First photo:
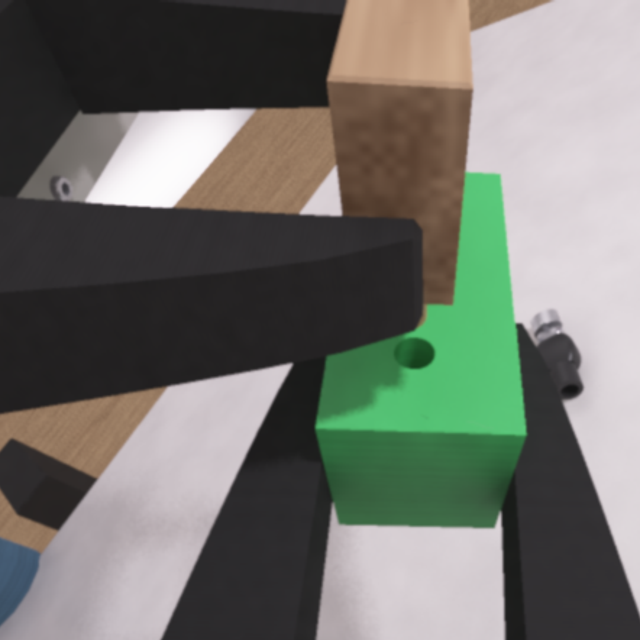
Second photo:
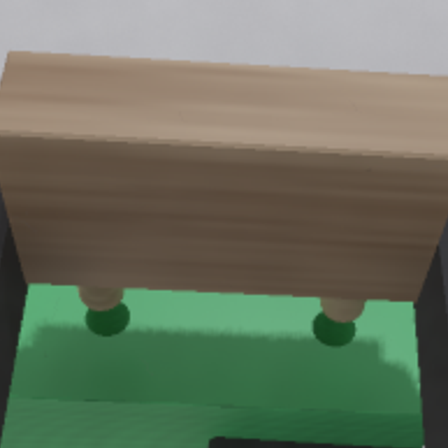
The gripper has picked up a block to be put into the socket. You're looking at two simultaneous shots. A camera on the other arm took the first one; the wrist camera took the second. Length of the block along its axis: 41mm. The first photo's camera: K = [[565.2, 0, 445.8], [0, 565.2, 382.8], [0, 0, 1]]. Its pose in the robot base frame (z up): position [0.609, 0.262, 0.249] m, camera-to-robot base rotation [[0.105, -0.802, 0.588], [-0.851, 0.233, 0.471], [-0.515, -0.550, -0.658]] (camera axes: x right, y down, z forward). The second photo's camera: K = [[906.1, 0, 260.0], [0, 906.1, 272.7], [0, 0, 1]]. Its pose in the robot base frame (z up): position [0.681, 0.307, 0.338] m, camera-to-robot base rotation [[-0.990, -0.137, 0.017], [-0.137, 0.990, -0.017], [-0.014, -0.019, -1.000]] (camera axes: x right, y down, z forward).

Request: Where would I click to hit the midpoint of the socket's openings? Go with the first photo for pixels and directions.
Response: (417, 279)
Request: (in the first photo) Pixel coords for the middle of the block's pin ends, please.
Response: (410, 242)
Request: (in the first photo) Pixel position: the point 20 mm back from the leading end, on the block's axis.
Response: (410, 138)
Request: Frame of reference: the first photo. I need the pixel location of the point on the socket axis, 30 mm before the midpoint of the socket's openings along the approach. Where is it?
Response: (421, 132)
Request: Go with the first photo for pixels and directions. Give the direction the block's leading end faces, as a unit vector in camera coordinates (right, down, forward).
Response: [-0.06, 0.59, 0.81]
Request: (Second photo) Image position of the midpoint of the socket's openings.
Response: (221, 322)
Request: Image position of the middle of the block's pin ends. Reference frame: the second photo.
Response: (222, 299)
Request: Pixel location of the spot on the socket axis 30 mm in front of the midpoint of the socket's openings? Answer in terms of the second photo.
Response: (227, 203)
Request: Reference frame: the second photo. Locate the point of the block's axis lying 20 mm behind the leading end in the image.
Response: (226, 217)
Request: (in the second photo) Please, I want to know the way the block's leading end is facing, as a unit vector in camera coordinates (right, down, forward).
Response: [-0.06, 0.58, 0.82]
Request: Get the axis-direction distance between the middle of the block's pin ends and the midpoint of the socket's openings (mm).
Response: 9.0
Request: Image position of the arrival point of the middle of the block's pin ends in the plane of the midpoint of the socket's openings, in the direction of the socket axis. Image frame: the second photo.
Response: (221, 330)
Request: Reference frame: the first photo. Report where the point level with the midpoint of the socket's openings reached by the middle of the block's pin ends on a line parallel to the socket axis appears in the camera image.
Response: (409, 279)
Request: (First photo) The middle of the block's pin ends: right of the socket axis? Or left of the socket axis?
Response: Left
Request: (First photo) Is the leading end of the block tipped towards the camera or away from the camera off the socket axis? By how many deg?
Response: 0 degrees
